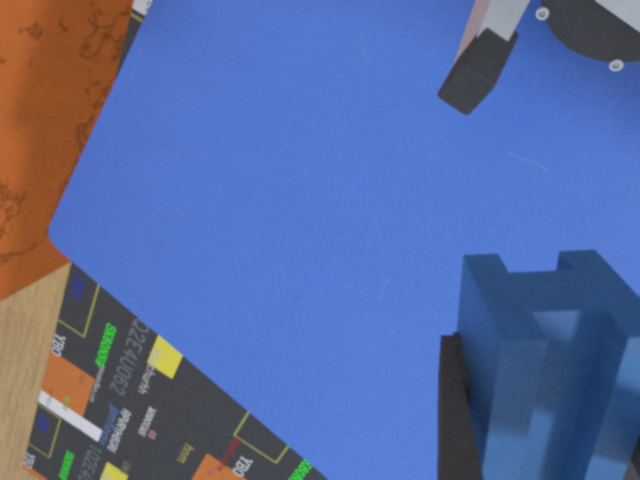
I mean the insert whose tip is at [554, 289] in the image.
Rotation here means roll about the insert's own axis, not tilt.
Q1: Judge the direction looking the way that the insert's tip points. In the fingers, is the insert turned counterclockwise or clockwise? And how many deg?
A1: 4 deg clockwise
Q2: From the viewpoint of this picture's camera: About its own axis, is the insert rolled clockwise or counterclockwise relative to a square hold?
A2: Counterclockwise
